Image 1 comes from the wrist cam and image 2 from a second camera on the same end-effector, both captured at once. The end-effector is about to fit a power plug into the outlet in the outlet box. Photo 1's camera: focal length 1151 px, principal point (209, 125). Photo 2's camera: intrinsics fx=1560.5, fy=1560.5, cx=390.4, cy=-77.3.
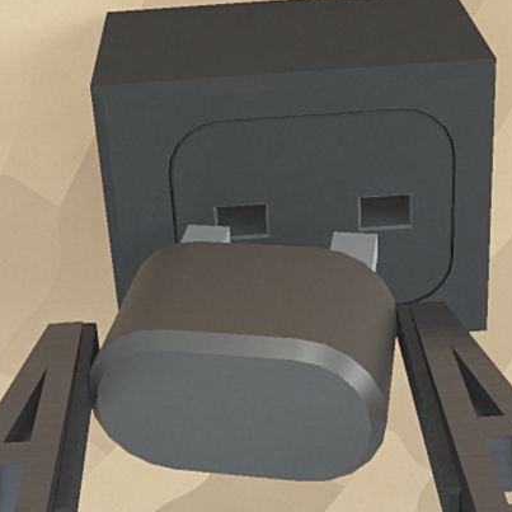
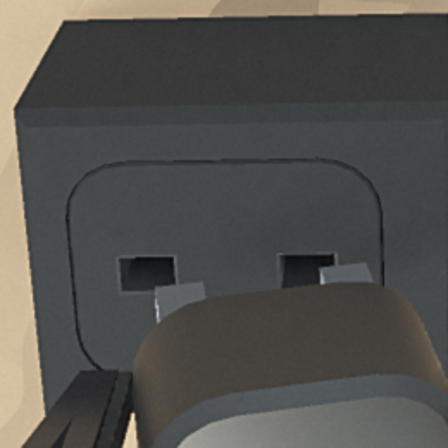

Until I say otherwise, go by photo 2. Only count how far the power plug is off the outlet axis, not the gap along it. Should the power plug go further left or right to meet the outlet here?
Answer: left
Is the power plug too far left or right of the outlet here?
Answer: right
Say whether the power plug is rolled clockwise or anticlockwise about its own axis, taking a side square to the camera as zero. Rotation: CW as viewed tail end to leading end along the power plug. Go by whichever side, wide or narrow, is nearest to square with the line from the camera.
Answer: clockwise
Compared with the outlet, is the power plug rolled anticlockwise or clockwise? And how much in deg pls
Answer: 1° clockwise
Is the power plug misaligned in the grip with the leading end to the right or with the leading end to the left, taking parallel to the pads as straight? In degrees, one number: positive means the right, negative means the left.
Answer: -12
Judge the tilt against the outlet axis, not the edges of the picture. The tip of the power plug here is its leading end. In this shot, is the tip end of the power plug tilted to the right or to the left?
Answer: It's tilted to the left.
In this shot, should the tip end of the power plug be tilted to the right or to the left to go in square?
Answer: It should be tilted to the right.
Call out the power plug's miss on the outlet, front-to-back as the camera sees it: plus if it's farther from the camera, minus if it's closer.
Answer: -1.8 mm
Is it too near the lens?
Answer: Yes
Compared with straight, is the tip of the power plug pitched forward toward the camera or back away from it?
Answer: The tip is pitched back away from the camera.
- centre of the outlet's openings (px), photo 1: (313, 217)
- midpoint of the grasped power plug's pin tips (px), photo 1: (282, 239)
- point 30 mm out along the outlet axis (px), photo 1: (334, 331)
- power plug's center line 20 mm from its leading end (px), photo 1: (260, 315)
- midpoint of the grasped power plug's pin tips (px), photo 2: (261, 286)
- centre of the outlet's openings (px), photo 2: (227, 274)
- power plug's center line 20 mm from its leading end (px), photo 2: (283, 369)
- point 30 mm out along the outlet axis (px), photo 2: (201, 404)
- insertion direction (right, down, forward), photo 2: [0.00, -0.30, 0.95]
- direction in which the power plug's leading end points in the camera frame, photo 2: [-0.21, -0.29, 0.93]
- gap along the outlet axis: 4.6 mm
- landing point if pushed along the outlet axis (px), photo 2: (264, 268)
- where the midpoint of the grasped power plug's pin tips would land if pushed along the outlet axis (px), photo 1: (280, 223)
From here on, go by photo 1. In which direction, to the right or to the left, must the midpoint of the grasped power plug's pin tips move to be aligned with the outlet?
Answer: right
